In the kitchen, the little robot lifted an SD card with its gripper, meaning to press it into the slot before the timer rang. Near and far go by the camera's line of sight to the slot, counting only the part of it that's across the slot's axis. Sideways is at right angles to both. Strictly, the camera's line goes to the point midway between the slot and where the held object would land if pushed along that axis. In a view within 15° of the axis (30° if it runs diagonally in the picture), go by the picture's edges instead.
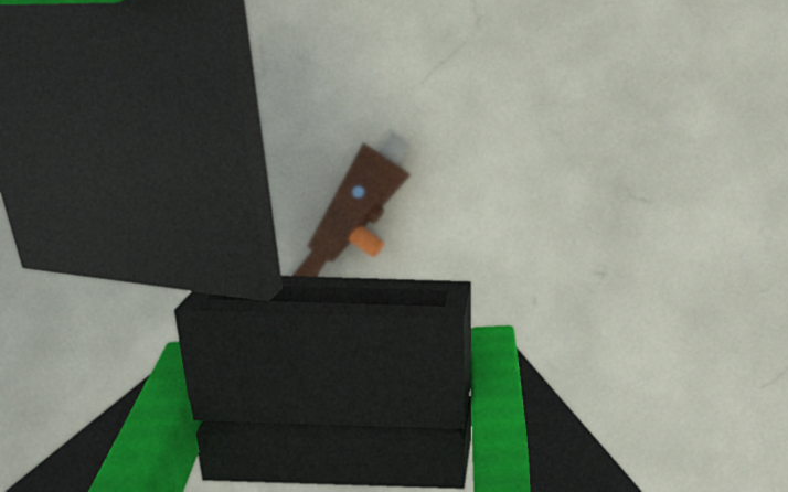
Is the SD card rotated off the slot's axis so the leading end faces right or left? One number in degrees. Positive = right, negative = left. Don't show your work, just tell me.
1
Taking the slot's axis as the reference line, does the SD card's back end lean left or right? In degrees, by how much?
Left, 1°
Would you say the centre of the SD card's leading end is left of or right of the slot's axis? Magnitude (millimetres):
Left, 16 mm
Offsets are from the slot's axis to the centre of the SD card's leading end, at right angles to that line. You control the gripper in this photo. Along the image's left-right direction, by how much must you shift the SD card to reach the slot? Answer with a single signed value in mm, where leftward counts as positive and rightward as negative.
-16 mm
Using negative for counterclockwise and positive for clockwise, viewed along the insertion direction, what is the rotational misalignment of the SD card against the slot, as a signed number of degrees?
+11°
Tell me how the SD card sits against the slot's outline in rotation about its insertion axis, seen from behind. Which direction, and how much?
Clockwise, 11 degrees
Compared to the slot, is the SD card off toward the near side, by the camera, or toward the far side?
Toward the near side, 6 mm.
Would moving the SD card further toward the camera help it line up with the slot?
No
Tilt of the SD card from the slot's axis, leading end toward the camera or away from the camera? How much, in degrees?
Away, 2°
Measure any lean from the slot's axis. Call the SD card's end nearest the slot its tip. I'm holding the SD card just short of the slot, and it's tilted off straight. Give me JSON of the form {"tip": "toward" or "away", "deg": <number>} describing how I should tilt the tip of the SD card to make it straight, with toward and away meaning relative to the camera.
{"tip": "toward", "deg": 2}
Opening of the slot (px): (329, 294)
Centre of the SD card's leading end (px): (150, 279)
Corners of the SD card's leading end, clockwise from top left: (22, 269), (42, 258), (283, 289), (269, 303)
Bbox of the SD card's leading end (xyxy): [22, 258, 283, 303]
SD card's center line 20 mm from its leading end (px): (101, 51)
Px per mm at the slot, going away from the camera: 4.7
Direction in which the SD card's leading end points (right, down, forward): [-0.02, 0.93, 0.36]
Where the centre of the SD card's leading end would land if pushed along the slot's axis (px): (164, 359)
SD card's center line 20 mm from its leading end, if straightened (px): (110, 50)
